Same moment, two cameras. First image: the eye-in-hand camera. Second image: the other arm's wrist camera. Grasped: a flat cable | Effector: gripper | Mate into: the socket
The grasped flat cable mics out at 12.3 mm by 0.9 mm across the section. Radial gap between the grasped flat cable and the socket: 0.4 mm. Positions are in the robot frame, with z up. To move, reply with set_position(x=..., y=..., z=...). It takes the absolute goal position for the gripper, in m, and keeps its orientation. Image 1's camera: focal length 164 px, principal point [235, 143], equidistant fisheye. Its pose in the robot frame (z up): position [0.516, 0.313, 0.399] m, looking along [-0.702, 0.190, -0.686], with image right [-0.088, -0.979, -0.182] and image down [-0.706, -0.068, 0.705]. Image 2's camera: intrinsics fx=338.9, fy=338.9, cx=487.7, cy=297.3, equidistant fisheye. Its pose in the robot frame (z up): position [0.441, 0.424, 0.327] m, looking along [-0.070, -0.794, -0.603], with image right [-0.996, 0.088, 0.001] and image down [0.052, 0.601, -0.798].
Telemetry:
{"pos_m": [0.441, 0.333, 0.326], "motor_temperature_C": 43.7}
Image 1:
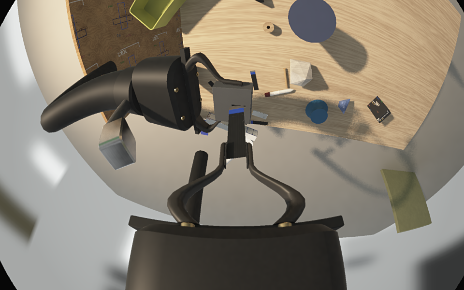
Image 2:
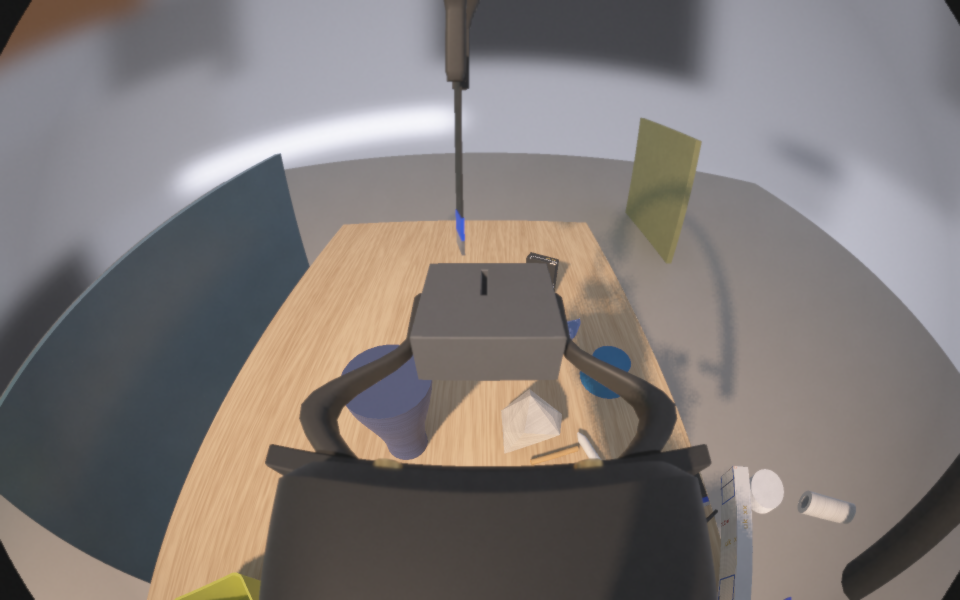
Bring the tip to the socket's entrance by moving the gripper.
set_position(x=0.434, y=0.333, z=0.315)
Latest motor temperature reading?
43.7 C
